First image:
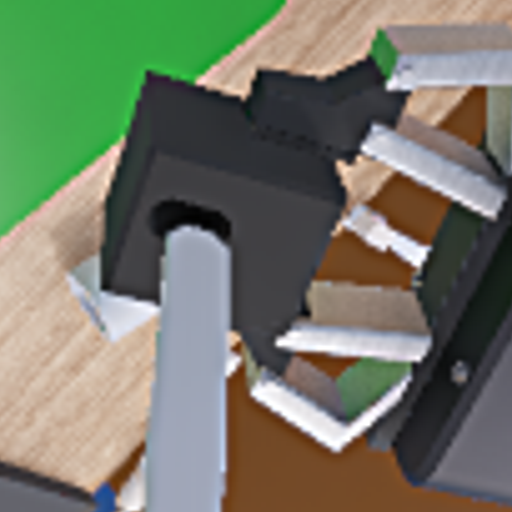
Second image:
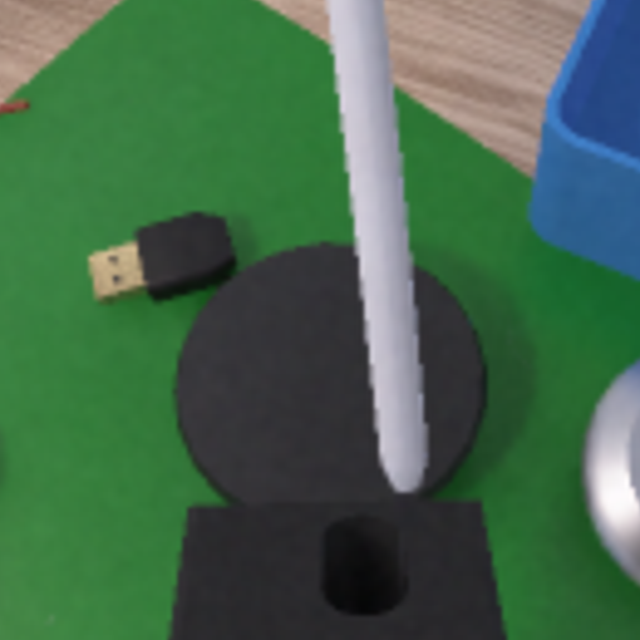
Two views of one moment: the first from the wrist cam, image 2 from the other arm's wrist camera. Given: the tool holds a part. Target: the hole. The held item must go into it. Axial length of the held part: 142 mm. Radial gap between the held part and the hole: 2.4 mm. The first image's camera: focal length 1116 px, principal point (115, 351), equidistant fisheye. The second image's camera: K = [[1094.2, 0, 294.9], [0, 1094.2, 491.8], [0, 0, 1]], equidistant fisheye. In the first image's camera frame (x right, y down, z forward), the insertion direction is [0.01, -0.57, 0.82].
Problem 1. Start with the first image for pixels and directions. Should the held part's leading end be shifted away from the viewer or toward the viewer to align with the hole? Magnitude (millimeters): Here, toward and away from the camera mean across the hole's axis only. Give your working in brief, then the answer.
The first image: leading end at (198, 235), hole at (189, 225)
The second image: leading end at (404, 472), hole at (363, 563)
Let g be the gap along the axis, d the offset away from the first image's camera, and s the offset to the right in the first image
s ≈ 1.3 mm
In the first image it looks 2.0 mm out along the axis: 0.47 g + 0.88 d - 0.01 s = 2.0
In the second image it looks 9.1 mm out along the axis: 0.75 g - 0.29 d - 0.59 s = 9.1
Solving: g = 11.6 mm, d = -3.9 mm
=> away, 3.9 mm
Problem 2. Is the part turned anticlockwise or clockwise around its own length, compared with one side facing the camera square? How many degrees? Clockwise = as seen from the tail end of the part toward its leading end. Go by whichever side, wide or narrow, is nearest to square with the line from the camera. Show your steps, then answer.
Across its leading end, its midline runs from (179, 230) to (216, 240)
Square to the camera, that would run from (179, 234) to (217, 236)
So it's rolled about 16° clockwise
=> clockwise, 16°
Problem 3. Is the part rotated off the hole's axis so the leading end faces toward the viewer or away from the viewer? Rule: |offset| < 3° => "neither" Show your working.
If it were straight, the part would be seen about 29° from end-on
It's seen about 33° from end-on
Its tail end leans 33 - 29 = 4° away from the viewer, so its leading end points toward the viewer
=> toward
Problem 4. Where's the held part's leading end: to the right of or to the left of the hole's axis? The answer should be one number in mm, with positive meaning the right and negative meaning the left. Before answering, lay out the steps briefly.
Leading end at (198, 235), hole at (189, 225)
Gap along the axis ≈ 11.6 mm
Pushed straight in, it lands at (194, 206)
Its miss has a component of 7.0 px to the right
Scale that way ≈ 5.23 px/mm
Offset = 7.0 / 5.23 = 1.3 mm
=> 1.3
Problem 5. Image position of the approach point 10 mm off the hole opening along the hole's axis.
(192, 250)
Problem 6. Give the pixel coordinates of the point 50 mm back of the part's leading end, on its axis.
(187, 421)
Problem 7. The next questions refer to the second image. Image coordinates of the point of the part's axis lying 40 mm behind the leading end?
(363, 77)
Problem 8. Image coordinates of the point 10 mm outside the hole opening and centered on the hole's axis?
(363, 488)
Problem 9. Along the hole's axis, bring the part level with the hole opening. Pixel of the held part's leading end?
(402, 559)
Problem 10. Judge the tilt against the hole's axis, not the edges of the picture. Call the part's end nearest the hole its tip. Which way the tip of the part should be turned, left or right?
It should be turned to the left.
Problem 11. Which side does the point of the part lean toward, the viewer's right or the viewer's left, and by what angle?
The viewer's right, 6°
